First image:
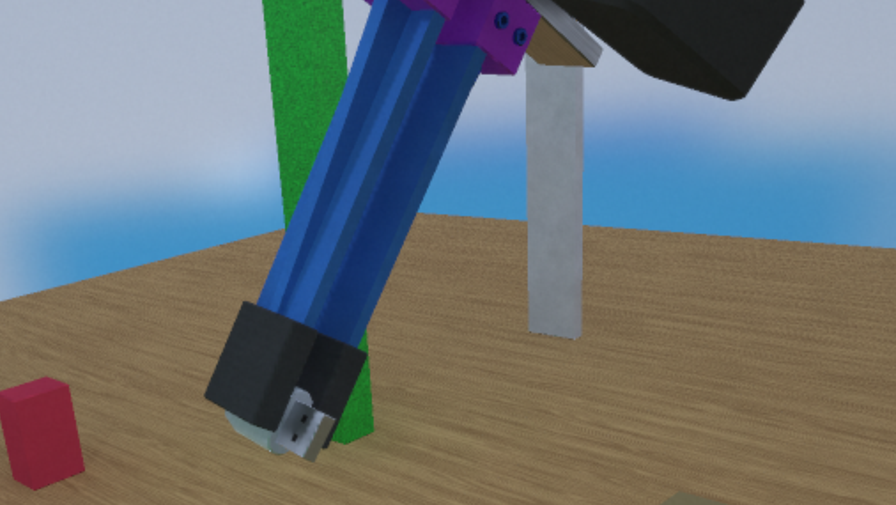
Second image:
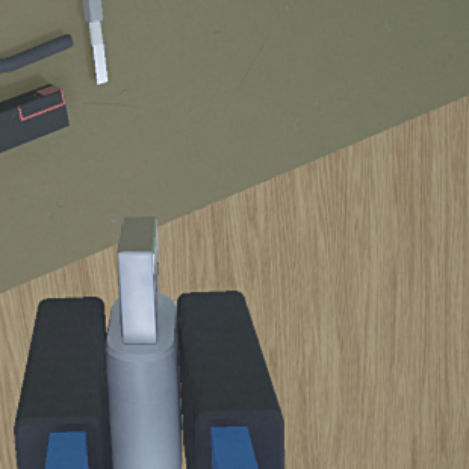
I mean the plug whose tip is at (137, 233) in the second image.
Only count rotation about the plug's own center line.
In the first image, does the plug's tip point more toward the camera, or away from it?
Toward
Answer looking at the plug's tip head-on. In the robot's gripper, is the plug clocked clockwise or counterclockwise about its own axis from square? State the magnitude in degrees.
Clockwise, 4 degrees
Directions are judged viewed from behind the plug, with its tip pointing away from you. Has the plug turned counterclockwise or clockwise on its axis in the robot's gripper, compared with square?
Counterclockwise
